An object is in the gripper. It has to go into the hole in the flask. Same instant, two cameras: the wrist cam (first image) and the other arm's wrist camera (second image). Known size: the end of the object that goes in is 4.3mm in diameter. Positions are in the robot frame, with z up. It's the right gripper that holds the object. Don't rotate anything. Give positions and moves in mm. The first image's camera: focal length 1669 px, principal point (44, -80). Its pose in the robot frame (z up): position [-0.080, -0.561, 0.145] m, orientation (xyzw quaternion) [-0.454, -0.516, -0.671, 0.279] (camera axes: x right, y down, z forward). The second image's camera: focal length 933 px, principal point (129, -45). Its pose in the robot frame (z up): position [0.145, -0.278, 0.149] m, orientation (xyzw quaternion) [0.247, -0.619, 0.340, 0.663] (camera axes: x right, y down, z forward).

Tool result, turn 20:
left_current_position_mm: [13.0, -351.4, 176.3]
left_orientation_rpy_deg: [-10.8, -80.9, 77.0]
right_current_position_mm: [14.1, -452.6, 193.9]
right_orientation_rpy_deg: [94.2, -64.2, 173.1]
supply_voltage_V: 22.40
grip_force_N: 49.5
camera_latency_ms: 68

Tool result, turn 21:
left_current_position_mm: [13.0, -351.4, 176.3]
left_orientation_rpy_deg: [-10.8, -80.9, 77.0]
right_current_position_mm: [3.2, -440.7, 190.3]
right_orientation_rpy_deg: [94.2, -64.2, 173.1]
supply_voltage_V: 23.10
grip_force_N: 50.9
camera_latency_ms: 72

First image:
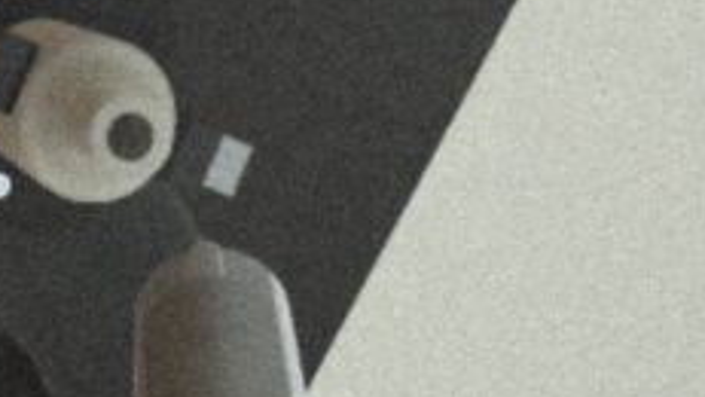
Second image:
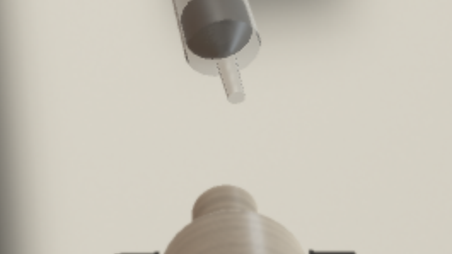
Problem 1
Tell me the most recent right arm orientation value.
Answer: [94.2, -64.2, 173.1]
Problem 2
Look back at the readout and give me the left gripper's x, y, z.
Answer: [13.0, -351.4, 176.3]
